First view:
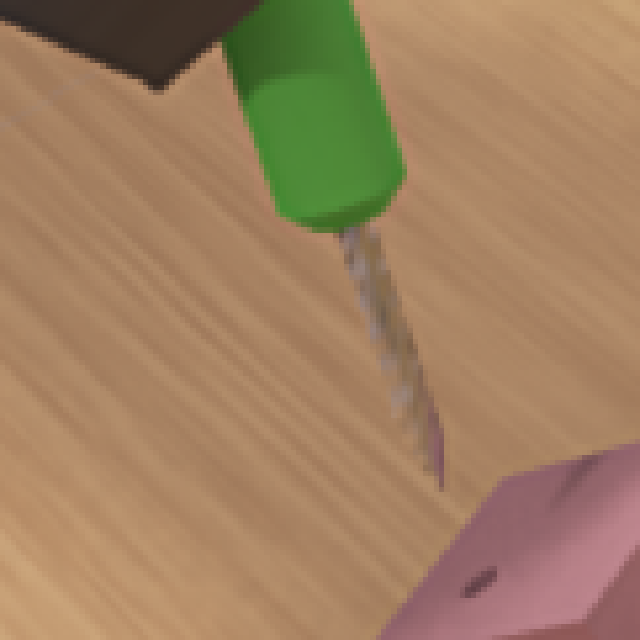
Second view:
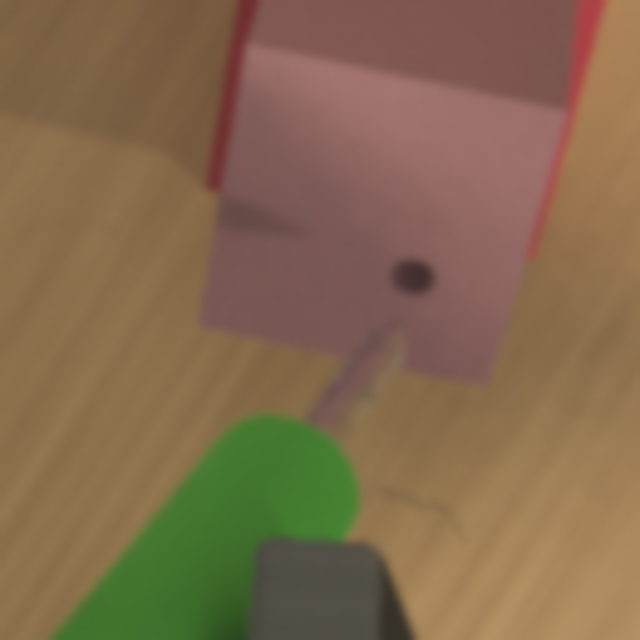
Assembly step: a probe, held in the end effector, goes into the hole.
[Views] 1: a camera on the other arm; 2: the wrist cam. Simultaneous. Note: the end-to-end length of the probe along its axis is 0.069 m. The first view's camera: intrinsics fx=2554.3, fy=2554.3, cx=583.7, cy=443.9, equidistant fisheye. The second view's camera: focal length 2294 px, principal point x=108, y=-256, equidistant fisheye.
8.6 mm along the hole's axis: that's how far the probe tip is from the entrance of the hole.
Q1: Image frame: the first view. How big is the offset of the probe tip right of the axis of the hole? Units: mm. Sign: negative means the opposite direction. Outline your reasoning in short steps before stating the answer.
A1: Tip at x=442, y=489, hole at x=480, y=582
Gap along the axis ≈ 8.6 mm
Pushed straight in, it lands at x=509, y=574
Its miss has a component of 28.4 px right
Scale that way ≈ 13.16 px/mm
Offset = 28.4 / 13.16 = 2.2 mm
Final answer: 2.2

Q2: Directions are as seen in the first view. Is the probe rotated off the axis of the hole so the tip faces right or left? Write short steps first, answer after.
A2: Tip at x=442, y=489
30 mm back along its center line: x=315, y=112
If it were straight, that would be at x=193, y=176
The difference has a component of 135.1 px right
At about 14.05 px/mm, that's 135.1 / 14.05 = 9.6 mm
Its rear end leans asin(9.6 / 30) = 19° that way, so its tip points left
Final answer: left

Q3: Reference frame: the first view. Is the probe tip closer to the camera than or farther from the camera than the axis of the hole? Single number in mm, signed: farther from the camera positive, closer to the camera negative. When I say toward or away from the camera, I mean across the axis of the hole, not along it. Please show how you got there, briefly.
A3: The first view: tip at x=442, y=489, hole at x=480, y=582
The second view: tip at x=402, y=322, hole at x=412, y=277
Let g be the gap along the axis, d the offset away from the first view's camera, and s the offset to the right in the first view
s ≈ 2.2 mm
In the first view it looks 7.2 mm out along the axis: 0.94 g + 0.34 d = 7.2
In the second view it looks -0.1 mm across the axis (right is positive): -0.62 d - 0.78 s = -0.1
Solving: g = 8.6 mm, d = -2.6 mm
Final answer: -2.6
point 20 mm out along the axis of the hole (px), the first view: x=321, y=385
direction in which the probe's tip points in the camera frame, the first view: [0.28, 0.90, 0.34]
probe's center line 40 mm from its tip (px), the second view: x=178, y=623
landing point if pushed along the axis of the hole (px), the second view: x=417, y=243

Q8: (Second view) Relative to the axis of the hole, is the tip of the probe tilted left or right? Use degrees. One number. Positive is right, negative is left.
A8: 13

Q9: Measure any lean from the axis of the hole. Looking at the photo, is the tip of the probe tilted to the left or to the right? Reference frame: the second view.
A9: To the right.
